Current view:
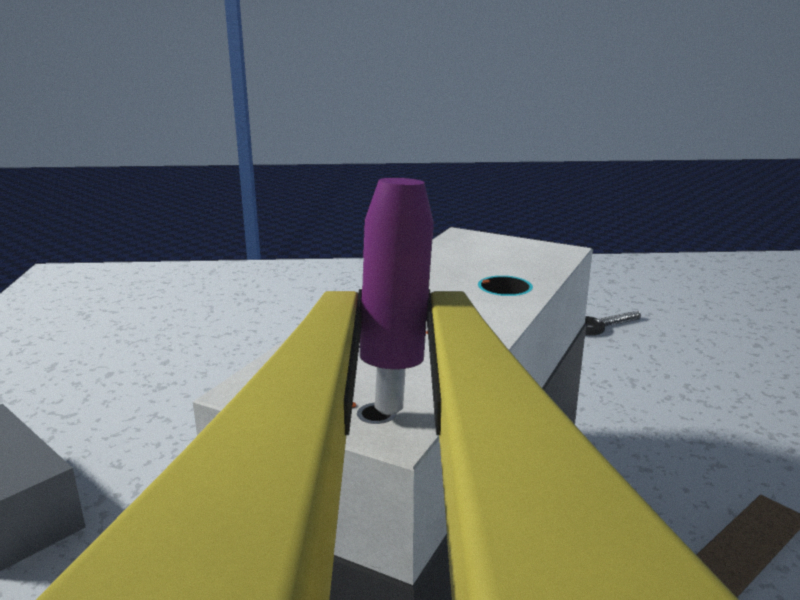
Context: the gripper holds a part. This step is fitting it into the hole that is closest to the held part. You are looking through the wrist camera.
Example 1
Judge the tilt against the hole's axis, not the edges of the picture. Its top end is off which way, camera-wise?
Away from the camera.

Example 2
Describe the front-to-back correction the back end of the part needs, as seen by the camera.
Leaning toward the camera

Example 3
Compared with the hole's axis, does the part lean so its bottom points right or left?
Left

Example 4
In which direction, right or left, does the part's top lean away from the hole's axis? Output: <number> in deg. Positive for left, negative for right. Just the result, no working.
-3

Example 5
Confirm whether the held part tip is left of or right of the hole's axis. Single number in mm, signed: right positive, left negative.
2.3

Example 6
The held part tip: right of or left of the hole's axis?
Right

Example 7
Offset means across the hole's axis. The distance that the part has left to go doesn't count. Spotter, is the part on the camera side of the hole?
Yes

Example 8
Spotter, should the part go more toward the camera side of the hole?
No

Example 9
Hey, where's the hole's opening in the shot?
(376, 413)

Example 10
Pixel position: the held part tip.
(388, 410)

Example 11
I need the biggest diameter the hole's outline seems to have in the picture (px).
30

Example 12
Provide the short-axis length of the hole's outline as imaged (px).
16

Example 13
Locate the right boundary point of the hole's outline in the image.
(391, 412)

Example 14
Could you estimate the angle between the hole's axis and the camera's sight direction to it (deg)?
58

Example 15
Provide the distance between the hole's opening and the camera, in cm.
14.2 cm

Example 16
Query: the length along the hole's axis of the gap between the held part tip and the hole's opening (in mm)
1.9

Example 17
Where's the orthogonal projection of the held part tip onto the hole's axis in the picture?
(376, 404)

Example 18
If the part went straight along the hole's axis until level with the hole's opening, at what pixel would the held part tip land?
(388, 418)

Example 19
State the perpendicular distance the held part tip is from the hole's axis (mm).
3.1
